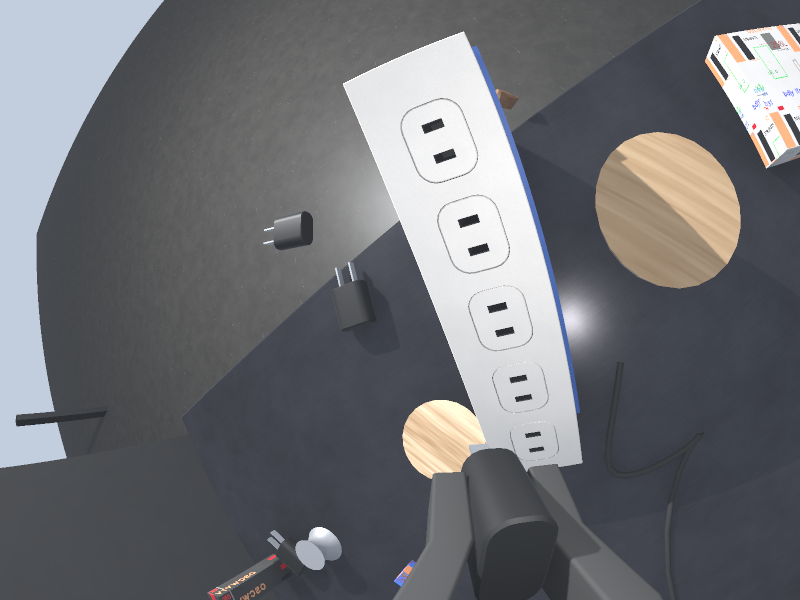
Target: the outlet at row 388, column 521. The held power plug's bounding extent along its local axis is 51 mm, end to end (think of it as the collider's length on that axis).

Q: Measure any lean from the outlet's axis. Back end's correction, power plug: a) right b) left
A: b
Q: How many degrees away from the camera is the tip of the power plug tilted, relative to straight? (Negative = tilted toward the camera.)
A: 20.6°
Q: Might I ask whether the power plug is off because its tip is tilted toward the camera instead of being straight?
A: No
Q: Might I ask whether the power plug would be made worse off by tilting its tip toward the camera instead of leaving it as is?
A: No
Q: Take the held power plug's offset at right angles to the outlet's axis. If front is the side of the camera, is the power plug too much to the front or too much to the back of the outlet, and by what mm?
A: Too much to the front, 19.9 mm.
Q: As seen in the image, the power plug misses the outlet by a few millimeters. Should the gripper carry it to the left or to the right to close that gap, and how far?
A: To the right, 15.5 mm
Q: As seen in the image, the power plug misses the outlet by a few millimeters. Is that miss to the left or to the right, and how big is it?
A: To the left, 15.5 mm
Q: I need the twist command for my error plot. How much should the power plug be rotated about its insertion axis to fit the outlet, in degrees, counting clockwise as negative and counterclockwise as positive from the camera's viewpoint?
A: 19.7°
